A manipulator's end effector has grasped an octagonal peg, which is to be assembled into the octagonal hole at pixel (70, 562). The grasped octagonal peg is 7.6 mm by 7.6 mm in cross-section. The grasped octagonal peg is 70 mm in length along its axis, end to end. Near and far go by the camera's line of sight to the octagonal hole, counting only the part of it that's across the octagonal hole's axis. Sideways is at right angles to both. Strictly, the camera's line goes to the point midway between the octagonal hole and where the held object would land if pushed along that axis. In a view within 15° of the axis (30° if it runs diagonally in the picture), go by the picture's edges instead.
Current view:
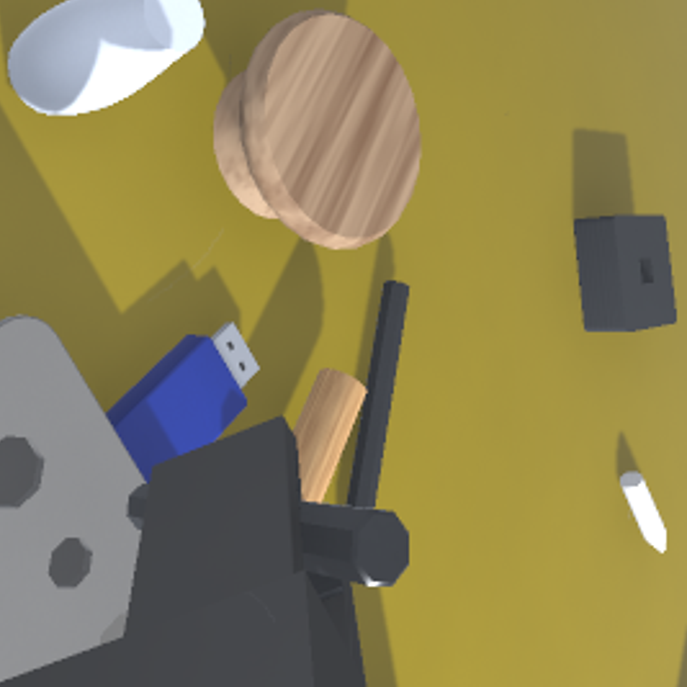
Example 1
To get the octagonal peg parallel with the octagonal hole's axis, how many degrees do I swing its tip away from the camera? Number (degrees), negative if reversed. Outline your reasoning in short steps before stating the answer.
If it were straight, the octagonal peg would be seen about 36° from end-on
It's seen about 22° from end-on
Its tail end leans 36 - 22 = 14° towards the camera, so its tip points away from the camera
=> -14

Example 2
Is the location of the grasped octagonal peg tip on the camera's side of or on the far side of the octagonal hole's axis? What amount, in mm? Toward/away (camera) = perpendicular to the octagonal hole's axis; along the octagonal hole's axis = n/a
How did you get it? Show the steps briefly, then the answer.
Tip at (147, 506), octagonal hole at (70, 562)
Gap along the axis ≈ 14.6 mm
Pushed straight in, it lands at (103, 493)
Its miss has a component of 6.3 px away from the camera
Scale that way ≈ 4.56 px/mm
Offset = 6.3 / 4.56 = 1.4 mm
=> far side, 1.4 mm

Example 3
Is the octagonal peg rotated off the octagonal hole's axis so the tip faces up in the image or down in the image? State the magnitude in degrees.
down, 1°

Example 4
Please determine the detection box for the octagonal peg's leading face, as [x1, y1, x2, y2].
[128, 486, 165, 527]

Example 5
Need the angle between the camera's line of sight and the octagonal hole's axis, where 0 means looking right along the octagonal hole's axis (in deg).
33°

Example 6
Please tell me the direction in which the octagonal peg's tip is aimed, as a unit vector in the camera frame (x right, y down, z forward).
[-0.46, 0.26, 0.85]

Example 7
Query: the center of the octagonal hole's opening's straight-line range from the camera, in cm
17.5 cm

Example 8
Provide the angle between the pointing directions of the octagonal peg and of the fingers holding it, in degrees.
43°

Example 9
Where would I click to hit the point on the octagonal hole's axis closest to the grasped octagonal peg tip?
(113, 581)
